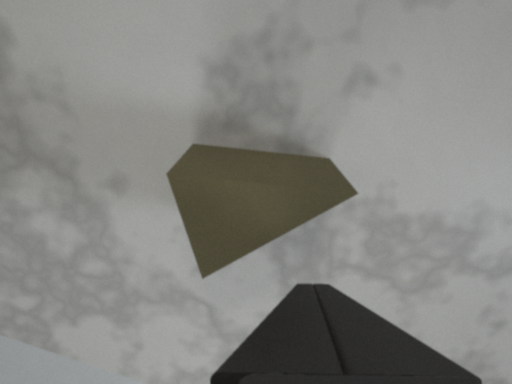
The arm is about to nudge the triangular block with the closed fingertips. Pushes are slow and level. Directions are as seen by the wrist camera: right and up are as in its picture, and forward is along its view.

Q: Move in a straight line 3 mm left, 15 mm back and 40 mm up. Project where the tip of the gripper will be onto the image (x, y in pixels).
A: (311, 178)

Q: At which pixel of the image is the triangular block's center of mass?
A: (244, 193)

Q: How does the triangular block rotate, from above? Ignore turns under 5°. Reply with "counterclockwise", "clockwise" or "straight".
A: counterclockwise

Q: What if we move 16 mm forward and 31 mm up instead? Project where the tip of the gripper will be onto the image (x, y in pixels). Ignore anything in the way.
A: (305, 202)

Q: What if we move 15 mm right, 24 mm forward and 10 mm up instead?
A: (337, 248)

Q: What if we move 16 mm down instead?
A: (312, 331)

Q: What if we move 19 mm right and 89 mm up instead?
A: (362, 50)

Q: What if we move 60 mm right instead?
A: (472, 287)

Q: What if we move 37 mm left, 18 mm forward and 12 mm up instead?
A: (218, 248)

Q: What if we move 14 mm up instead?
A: (312, 251)

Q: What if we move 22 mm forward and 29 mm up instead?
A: (303, 207)
